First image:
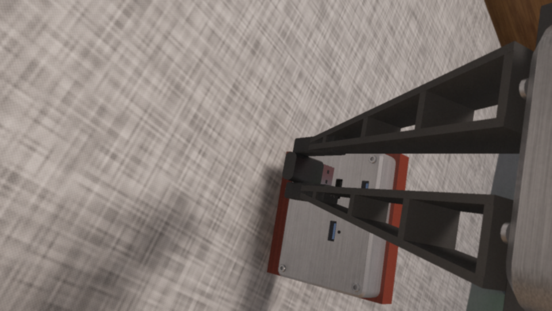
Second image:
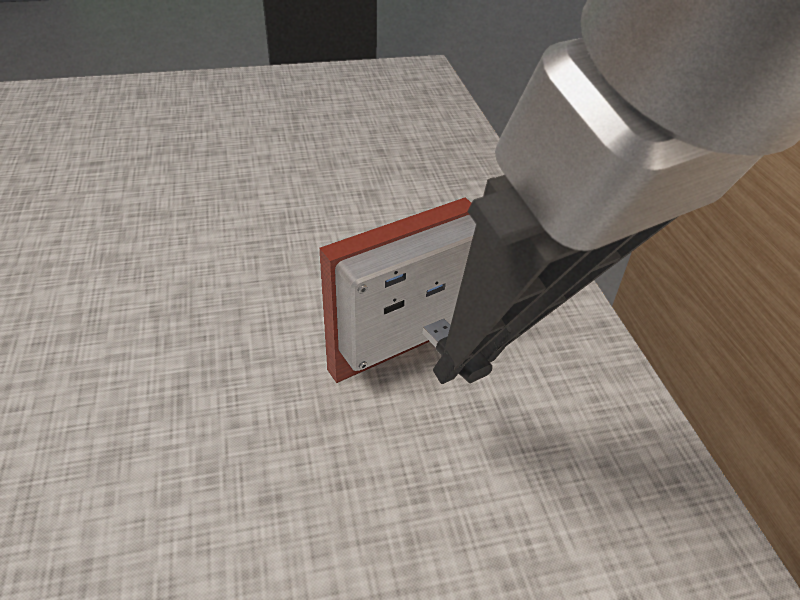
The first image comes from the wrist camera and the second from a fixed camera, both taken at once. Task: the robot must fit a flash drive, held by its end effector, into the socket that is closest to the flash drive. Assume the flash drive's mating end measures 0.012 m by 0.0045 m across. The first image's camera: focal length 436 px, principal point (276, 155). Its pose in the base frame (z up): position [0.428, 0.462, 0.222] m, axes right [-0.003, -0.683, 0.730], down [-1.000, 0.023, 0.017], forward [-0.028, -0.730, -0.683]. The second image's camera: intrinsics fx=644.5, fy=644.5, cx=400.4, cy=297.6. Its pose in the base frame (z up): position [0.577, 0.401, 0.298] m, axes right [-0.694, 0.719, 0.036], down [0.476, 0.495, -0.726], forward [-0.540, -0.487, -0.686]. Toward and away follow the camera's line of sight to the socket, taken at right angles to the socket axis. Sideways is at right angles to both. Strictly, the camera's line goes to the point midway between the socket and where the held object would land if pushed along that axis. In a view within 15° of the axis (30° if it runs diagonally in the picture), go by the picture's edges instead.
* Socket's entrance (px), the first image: (364, 191)
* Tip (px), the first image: (329, 178)
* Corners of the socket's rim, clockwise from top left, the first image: (361, 180), (369, 180), (366, 201), (359, 201)
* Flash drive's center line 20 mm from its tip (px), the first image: (308, 171)
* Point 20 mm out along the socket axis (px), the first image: (345, 185)
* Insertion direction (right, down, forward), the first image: [0.66, 0.22, 0.72]
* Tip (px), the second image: (433, 325)
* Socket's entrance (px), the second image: (395, 280)
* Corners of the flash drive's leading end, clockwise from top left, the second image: (422, 326), (443, 317), (443, 325), (422, 333)
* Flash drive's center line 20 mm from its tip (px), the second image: (458, 351)
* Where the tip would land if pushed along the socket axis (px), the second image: (393, 281)
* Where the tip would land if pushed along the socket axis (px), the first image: (363, 189)

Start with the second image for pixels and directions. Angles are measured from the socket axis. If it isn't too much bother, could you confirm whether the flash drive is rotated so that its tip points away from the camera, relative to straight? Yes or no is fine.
Yes

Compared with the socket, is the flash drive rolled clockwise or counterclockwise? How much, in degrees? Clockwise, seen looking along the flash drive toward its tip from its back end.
2° clockwise

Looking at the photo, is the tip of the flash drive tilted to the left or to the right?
To the left.

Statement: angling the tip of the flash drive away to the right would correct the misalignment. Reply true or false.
true
